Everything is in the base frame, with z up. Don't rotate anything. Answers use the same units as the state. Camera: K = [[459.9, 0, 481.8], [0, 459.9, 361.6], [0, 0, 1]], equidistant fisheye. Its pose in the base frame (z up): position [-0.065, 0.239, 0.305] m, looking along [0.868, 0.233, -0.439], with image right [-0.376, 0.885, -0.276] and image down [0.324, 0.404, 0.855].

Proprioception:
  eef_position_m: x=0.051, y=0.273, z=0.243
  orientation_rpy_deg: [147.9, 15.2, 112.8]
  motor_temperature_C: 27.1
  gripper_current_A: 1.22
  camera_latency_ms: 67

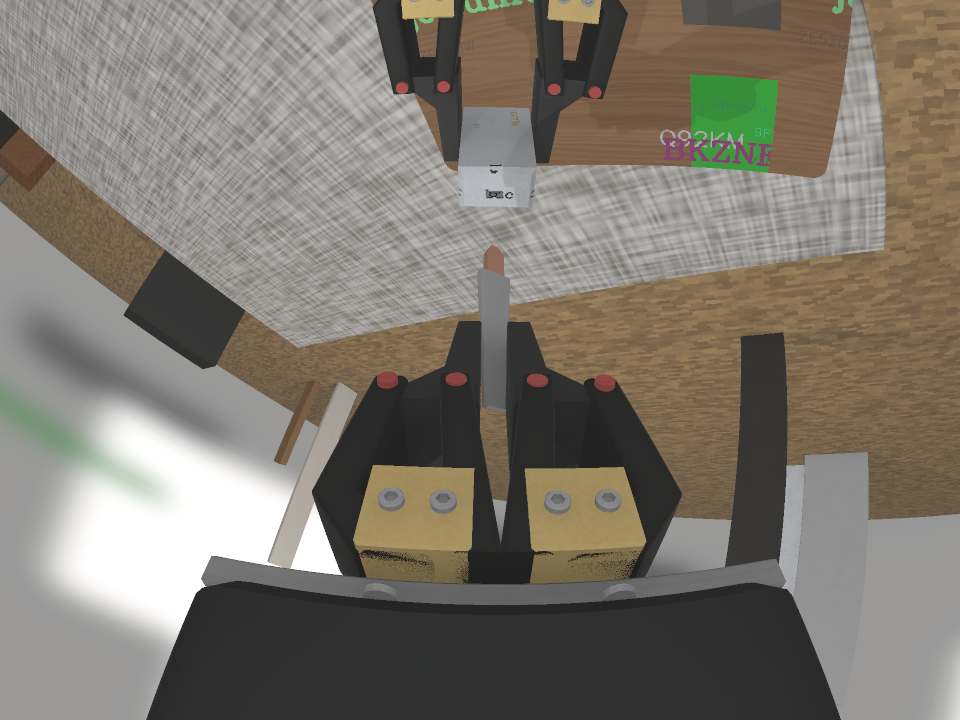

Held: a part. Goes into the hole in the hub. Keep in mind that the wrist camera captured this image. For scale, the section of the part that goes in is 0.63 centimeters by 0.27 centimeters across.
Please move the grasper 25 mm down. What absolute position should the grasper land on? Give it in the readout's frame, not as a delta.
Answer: x=0.051, y=0.273, z=0.218
